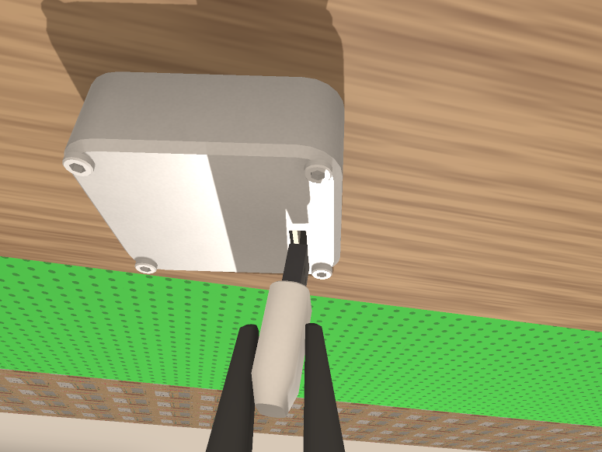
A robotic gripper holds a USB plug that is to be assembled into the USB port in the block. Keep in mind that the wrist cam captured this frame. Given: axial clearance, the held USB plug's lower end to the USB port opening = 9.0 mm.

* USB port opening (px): (298,242)
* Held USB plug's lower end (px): (299,255)
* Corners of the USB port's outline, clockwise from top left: (288,230), (306,230), (308,253), (291,253)
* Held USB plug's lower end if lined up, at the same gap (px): (296,270)
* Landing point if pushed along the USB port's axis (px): (302,226)
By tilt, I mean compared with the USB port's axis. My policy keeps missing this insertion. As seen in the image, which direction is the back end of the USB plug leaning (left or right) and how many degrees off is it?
Left, 5 degrees
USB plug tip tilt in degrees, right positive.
5
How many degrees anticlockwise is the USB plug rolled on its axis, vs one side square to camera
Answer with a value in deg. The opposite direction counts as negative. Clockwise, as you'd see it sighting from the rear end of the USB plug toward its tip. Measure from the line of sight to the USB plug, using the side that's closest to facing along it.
9
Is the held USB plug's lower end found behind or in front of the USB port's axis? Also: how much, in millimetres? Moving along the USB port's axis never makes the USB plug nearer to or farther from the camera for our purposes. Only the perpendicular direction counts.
In front, 8 mm
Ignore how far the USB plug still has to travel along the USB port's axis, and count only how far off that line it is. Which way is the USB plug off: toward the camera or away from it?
Toward the camera, 8 mm.
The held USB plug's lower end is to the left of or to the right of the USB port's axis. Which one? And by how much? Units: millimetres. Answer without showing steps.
Right, 1 mm
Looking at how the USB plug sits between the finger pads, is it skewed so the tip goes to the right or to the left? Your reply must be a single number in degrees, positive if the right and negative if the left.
8
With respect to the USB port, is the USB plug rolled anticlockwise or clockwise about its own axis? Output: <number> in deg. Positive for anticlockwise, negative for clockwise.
1
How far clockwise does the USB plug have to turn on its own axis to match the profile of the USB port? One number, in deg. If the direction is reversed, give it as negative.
1
